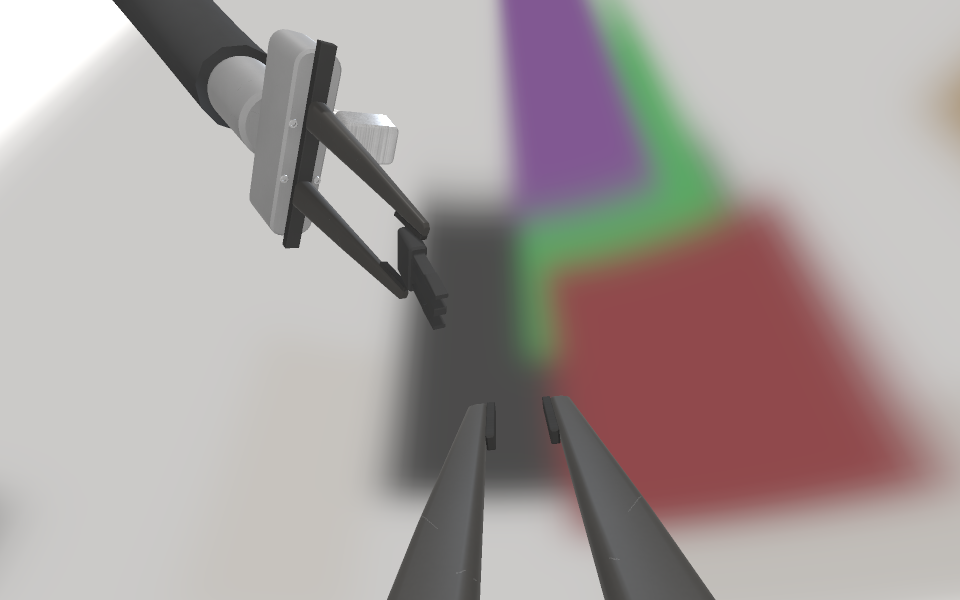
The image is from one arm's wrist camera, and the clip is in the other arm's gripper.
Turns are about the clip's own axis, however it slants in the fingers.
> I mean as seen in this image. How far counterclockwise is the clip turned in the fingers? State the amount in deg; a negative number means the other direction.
16
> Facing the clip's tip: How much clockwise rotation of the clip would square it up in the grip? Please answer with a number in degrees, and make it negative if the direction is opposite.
16
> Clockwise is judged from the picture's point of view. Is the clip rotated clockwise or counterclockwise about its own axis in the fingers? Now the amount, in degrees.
Counterclockwise, 16 degrees
